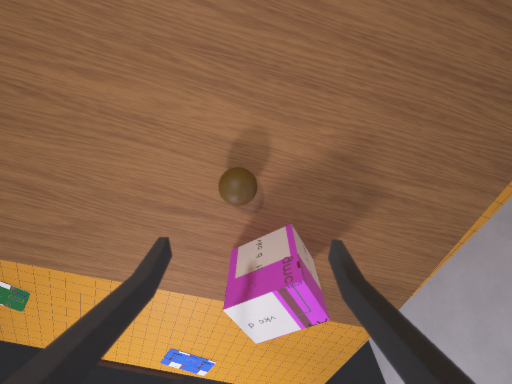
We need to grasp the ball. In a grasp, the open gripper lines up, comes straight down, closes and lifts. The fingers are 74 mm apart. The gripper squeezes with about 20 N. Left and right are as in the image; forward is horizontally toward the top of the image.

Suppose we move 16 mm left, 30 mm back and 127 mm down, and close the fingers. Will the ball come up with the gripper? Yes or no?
Yes

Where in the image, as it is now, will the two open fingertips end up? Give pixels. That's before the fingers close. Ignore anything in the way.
(201, 183) and (275, 184)

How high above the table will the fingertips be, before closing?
15 mm
